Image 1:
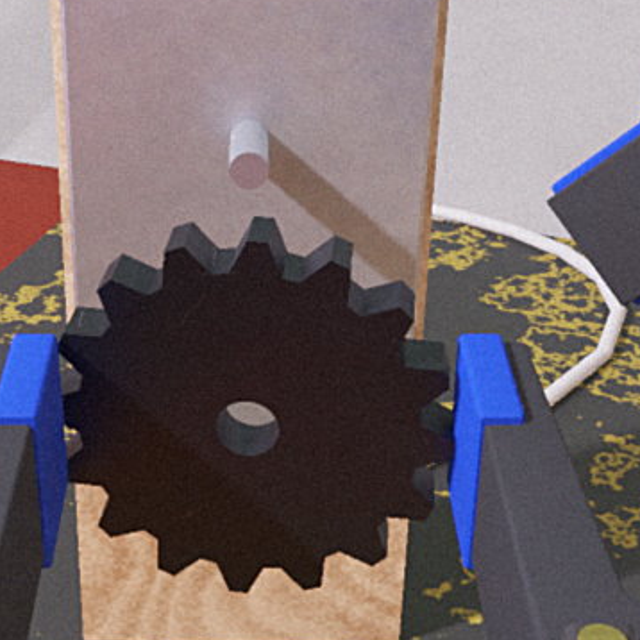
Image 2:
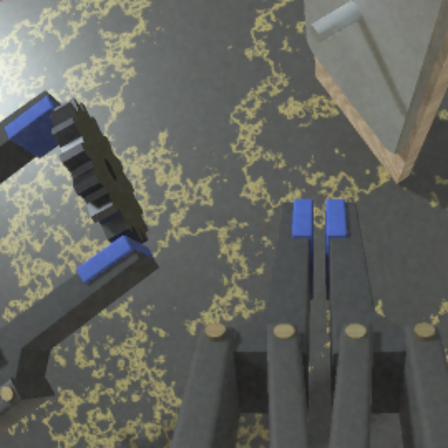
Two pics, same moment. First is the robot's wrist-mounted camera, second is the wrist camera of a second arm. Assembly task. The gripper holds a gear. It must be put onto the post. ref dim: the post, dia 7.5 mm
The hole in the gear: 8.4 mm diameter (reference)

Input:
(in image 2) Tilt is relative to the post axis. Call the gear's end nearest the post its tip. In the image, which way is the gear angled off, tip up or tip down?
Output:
Tip down
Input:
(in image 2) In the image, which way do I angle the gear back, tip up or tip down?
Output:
Tip up
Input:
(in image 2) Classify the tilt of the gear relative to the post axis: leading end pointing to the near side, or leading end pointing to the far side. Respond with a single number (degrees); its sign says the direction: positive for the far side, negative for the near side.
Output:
-2.9
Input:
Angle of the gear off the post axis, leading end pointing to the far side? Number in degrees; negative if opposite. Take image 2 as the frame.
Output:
-2.9
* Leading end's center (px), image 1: [254, 399]
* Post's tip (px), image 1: [249, 170]
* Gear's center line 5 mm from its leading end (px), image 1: [249, 418]
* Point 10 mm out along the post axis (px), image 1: [248, 191]
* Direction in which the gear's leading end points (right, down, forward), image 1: [0.12, -0.46, 0.88]
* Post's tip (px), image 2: [315, 34]
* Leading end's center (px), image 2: [110, 169]
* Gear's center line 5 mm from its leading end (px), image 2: [98, 176]
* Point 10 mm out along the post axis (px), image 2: [291, 48]
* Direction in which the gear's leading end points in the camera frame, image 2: [0.88, -0.46, 0.10]
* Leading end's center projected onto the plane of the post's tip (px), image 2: [317, 36]
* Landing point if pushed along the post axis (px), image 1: [254, 170]
